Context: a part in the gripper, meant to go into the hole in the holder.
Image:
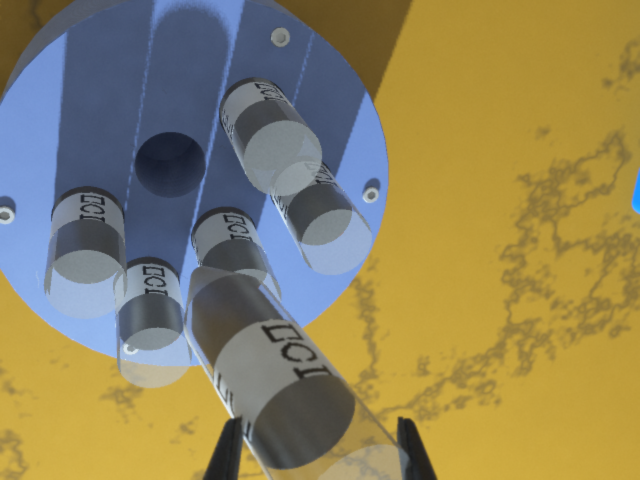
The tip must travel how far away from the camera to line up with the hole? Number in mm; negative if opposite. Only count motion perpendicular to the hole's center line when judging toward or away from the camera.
-5.4

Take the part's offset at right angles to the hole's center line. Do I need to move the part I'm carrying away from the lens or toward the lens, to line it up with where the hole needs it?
I need to move it toward the lens.

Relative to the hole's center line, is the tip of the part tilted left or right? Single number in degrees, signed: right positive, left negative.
-11.9

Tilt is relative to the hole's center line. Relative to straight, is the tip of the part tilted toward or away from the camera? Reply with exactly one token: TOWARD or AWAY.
TOWARD

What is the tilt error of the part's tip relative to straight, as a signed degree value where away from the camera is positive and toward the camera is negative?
-2.7°
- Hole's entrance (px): [170, 165]
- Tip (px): [200, 275]
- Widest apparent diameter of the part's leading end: 22 px
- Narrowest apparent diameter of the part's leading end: 18 px
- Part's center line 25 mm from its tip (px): [234, 323]
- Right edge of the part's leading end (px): [211, 271]
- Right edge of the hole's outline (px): [205, 158]
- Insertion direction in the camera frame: [-0.26, -0.45, 0.85]
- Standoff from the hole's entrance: 70.0 mm
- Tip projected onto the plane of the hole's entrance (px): [177, 178]
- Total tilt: 12.2 degrees
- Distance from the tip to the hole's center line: 5.4 mm
